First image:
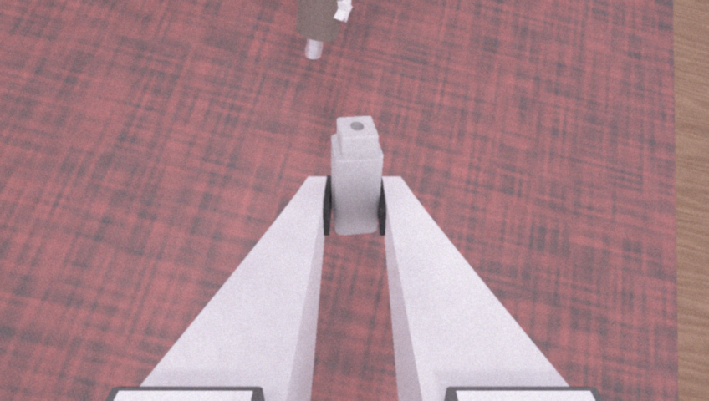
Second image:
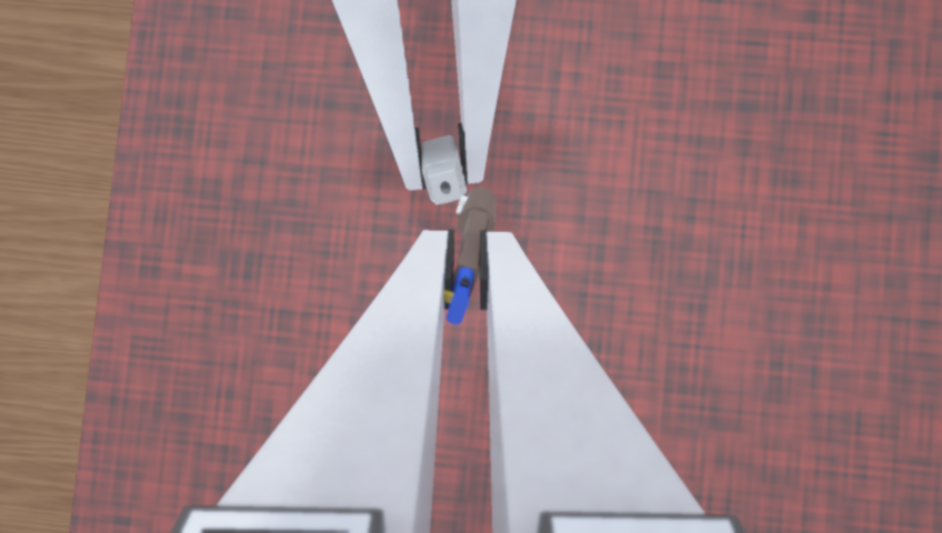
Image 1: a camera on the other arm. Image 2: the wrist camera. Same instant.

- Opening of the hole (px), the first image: (357, 126)
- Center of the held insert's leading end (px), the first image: (312, 55)
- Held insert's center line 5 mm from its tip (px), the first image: (316, 30)
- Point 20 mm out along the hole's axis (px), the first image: (360, 42)
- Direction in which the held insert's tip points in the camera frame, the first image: [-0.22, 0.73, 0.65]
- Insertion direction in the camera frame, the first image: [-0.03, 0.76, 0.65]
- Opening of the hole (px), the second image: (445, 187)
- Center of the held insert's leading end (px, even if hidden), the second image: (482, 194)
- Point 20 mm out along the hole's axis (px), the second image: (449, 215)
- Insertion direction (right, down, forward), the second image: [-0.09, -0.50, 0.86]
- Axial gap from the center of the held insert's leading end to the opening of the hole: 18.6 mm
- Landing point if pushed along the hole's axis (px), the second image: (475, 171)
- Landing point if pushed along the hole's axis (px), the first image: (316, 134)

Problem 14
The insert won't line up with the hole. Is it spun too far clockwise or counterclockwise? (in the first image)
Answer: It's spun 29.5° too far clockwise.

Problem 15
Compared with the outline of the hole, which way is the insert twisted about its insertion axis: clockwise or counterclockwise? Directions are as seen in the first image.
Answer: It's twisted clockwise.

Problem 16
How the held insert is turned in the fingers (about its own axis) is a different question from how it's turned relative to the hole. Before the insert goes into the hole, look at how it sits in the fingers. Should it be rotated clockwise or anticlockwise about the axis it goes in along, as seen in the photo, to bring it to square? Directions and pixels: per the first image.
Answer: It should be rotated anticlockwise.

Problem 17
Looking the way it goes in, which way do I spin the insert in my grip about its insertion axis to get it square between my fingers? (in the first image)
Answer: Counterclockwise

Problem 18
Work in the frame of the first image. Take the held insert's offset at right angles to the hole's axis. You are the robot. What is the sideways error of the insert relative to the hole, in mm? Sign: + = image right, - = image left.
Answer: -9.7 mm

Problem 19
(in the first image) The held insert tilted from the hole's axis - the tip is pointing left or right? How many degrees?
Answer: 11.0° left

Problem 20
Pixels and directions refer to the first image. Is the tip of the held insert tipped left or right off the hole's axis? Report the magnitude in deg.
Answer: 11.0° left

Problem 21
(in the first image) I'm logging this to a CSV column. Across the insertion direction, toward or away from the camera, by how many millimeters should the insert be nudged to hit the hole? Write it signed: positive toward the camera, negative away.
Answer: -4.0

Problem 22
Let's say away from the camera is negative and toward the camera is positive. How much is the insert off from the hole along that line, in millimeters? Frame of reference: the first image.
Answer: +4.0 mm

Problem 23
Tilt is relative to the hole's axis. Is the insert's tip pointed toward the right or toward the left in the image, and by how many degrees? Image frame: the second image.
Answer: Toward the right, 10.9°

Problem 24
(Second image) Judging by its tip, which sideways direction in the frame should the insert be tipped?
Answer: Left
